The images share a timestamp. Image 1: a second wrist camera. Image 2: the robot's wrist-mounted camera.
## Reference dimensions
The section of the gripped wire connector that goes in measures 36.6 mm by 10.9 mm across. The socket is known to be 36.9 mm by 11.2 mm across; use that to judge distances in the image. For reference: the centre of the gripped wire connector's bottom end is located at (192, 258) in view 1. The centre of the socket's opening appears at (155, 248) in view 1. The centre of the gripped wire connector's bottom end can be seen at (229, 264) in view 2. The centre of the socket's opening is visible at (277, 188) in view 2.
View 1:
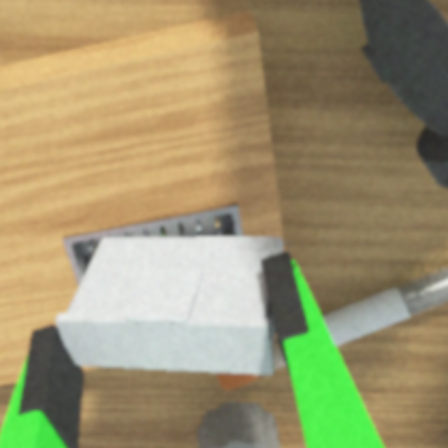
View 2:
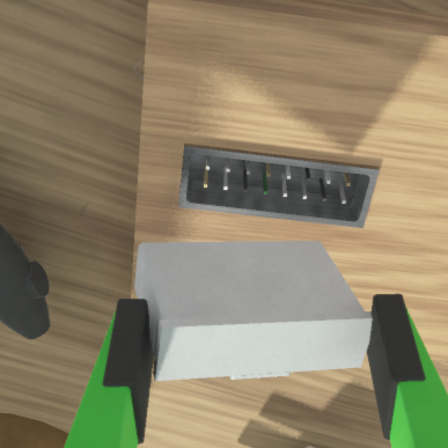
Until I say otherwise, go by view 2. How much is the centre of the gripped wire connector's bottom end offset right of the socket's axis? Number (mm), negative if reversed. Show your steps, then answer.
Leading end at (229, 264), socket at (277, 188)
Gap along the axis ≈ 17.8 mm
Pushed straight in, it lands at (229, 216)
Its miss has a component of 48.7 px left
Scale that way ≈ 4.79 px/mm
Offset = 48.7 / 4.79 = 10.2 mm
Answer: -10.2
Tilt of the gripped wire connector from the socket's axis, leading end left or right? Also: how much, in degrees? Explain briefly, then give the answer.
Leading end at (229, 264)
20 mm back along its center line: (259, 328)
If it were straight, that would be at (229, 330)
The difference has a component of 29.9 px right
At about 5.72 px/mm, that's 29.9 / 5.72 = 5.2 mm
Its tail end leans asin(5.2 / 20) = 15° that way, so its leading end points left
Answer: left, 15 deg
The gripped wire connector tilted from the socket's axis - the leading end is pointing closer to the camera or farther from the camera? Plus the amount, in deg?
closer, 2 deg
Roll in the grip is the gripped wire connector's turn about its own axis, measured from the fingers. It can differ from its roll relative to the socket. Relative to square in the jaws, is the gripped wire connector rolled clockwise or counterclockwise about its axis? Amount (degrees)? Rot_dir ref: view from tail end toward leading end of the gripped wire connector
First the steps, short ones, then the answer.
Across its leading end, its midline runs from (136, 266) to (316, 262)
Square in the fingers, that would run from (136, 281) to (318, 248)
So it's rolled about 11° clockwise
Answer: clockwise, 11 deg
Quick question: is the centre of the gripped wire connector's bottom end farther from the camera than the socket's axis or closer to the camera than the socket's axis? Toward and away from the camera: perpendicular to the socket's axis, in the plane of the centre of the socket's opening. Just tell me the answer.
farther
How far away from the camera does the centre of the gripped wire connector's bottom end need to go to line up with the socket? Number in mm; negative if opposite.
-6.1
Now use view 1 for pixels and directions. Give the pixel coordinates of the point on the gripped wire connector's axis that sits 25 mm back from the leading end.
(163, 345)
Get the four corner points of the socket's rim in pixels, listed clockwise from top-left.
(70, 243), (232, 212), (239, 253), (83, 282)
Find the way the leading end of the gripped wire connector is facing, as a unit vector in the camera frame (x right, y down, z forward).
[0.24, -0.68, 0.69]
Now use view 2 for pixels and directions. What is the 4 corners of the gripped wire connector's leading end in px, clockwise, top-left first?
(138, 241), (322, 239), (310, 284), (133, 290)
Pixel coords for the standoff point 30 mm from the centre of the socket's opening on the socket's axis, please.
(284, 273)
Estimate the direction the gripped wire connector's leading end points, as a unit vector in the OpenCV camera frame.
[-0.27, -0.63, 0.73]
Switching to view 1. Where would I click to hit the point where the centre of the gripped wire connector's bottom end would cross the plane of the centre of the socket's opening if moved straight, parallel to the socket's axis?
(187, 212)
